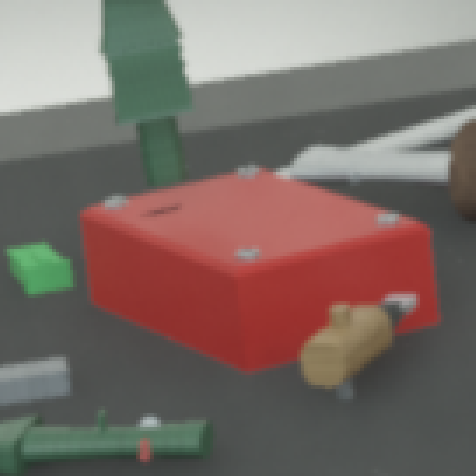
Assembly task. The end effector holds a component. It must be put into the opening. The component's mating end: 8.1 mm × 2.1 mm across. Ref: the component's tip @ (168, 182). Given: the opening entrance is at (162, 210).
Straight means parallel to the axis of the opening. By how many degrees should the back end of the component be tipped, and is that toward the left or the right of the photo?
4°, toward the right.
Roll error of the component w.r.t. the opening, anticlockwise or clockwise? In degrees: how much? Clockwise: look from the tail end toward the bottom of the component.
Hard to tell from this view: somewhere between 31 degrees clockwise and 9 degrees anticlockwise. I'd look again from closer, or from another side.
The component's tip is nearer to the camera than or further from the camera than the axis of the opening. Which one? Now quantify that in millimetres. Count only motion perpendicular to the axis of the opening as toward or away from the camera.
Can't tell exactly from this view: somewhere between 15.0 mm nearer and 2.0 mm nearer. A closer look or another angle would help.
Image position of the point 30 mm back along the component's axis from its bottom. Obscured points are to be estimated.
(139, 31)
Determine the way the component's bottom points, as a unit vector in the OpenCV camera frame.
[0.18, 0.97, 0.14]
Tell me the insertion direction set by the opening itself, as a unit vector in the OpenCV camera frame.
[0.11, 0.97, 0.22]
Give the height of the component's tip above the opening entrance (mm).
6.5 mm
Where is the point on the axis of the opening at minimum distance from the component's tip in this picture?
(158, 178)
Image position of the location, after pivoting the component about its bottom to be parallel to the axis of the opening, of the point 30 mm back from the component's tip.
(149, 31)
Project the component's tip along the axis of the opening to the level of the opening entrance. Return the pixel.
(172, 214)
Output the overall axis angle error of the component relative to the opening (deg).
6 degrees
